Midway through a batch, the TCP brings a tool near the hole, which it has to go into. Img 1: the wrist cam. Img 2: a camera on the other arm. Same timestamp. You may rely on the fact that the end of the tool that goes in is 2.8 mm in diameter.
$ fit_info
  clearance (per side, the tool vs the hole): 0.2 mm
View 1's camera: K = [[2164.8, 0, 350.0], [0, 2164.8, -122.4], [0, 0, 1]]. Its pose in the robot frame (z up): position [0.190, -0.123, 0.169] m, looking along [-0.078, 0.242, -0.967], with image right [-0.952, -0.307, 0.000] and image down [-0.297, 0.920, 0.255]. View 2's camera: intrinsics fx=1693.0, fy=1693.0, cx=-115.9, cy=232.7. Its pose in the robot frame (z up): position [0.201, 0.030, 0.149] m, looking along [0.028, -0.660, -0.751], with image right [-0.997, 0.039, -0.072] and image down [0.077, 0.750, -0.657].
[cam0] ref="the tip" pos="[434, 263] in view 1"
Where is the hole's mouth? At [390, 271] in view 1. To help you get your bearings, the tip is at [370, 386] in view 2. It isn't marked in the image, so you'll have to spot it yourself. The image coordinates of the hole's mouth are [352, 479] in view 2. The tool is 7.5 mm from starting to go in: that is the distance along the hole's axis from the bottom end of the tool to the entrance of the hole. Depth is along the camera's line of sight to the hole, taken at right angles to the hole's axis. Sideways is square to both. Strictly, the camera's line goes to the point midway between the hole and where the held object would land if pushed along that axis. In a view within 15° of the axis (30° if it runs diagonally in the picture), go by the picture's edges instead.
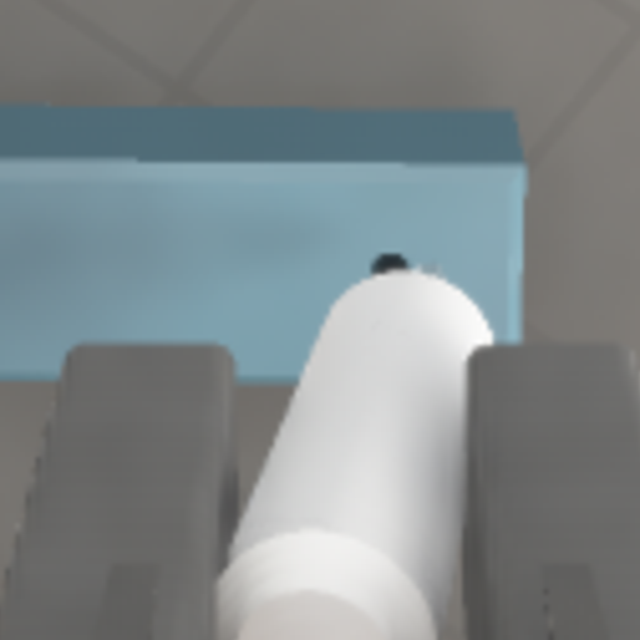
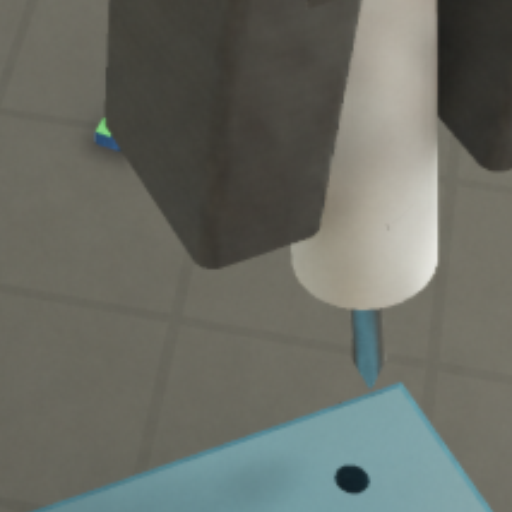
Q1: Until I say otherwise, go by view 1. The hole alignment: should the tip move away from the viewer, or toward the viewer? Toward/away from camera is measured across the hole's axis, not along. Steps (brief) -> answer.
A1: View 1: tip at [434, 263], hole at [390, 271]
View 2: tip at [370, 386], hole at [352, 479]
Let g be the gap along the axis, d the offset away from view 1's camera, and s the offset to the right in view 1
s ≈ 3.4 mm
In view 1 it looks -0.5 mm out along the axis: 0.42 g + 0.91 d - 0.02 s = -0.5
In view 2 it looks 8.5 mm out along the axis: 0.56 g - 0.58 d + 0.59 s = 8.5
Solving: g = 7.5 mm, d = -3.9 mm
=> Away
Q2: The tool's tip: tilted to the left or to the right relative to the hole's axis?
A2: Right
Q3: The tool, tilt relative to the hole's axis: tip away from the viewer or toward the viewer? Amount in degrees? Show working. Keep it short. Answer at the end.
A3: If it were straight, the tool would be seen about 25° from end-on
It's seen about 20° from end-on
Its rear end leans 25 - 20 = 5° toward the viewer, so its tip points away from the viewer
=> Away, 5°
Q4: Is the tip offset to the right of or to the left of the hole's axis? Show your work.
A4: Tip at [434, 263], hole at [390, 271]
Gap along the axis ≈ 7.5 mm
Pushed straight in, it lands at [431, 222]
Its miss has a component of 44.1 px to the right
Scale that way ≈ 12.82 px/mm
Offset = 44.1 / 12.82 = 3.4 mm
=> Right
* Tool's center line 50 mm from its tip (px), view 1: [335, 589]
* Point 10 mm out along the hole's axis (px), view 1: [392, 329]
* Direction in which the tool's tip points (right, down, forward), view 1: [0.14, -0.16, 0.98]
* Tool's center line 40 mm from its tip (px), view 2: [354, 62]
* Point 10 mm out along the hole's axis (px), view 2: [367, 417]
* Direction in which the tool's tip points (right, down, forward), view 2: [0.23, 0.67, 0.71]
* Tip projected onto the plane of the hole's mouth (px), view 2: [359, 433]
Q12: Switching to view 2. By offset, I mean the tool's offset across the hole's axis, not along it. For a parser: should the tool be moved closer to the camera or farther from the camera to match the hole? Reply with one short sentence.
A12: It should be moved closer to the camera.
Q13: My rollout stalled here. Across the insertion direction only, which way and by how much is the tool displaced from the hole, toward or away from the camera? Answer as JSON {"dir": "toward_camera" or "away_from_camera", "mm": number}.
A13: {"dir": "away_from_camera", "mm": 5.2}
